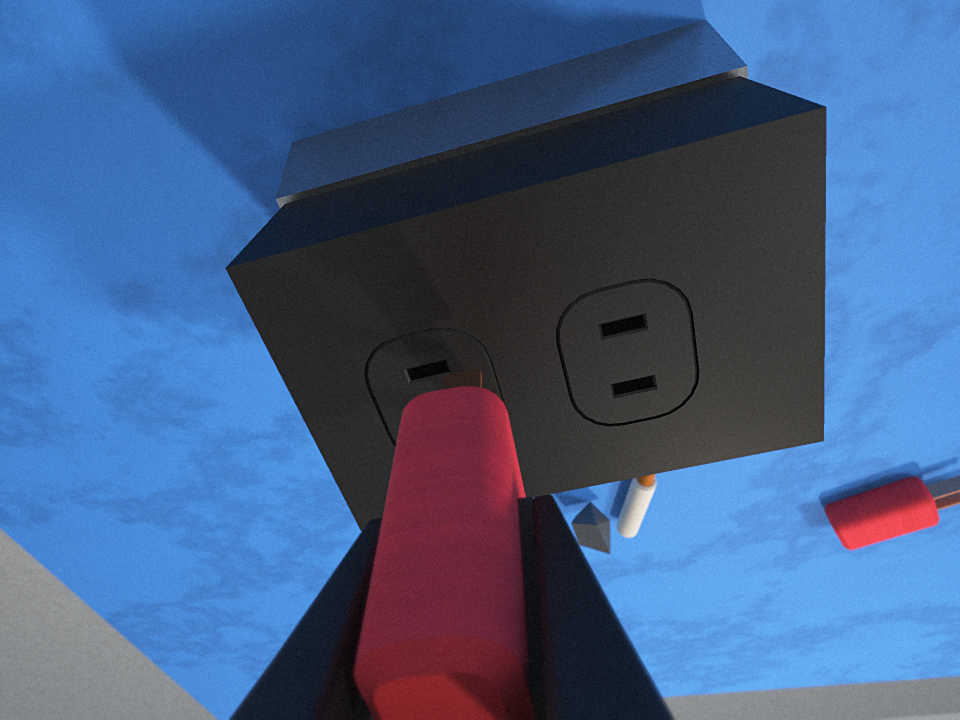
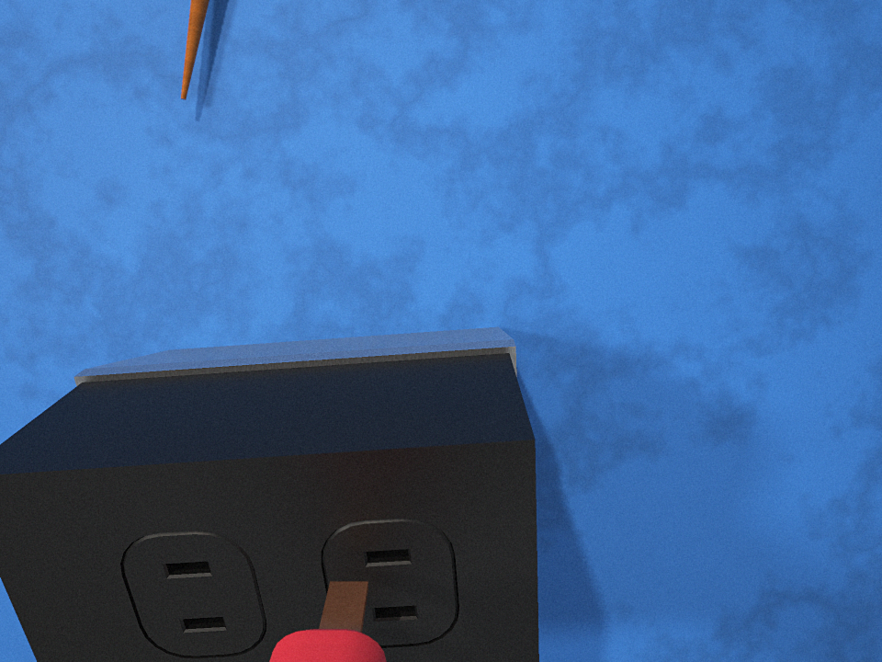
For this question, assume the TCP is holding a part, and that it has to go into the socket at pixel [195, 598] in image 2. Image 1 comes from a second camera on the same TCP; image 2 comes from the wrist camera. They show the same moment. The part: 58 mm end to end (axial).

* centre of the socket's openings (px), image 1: [628, 357]
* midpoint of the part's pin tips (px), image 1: [470, 403]
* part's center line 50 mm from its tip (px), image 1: [462, 678]
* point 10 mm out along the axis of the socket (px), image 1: [640, 389]
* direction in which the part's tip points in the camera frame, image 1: [0.01, -0.52, 0.85]
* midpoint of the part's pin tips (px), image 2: [351, 613]
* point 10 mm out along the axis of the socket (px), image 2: [170, 647]
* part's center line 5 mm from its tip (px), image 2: [347, 638]
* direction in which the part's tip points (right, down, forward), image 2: [0.00, -0.34, 0.94]
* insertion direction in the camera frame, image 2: [0.00, -0.35, 0.94]
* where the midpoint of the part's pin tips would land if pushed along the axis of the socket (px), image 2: [355, 591]
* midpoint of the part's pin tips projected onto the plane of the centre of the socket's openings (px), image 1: [471, 389]

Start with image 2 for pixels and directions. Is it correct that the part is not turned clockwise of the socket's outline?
No

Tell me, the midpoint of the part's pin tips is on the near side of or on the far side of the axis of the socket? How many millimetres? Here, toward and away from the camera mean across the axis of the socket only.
near side, 11.0 mm

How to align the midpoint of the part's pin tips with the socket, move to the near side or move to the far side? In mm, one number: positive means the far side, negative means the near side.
+11.0

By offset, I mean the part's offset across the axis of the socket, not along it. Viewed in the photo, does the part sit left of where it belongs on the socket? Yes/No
No
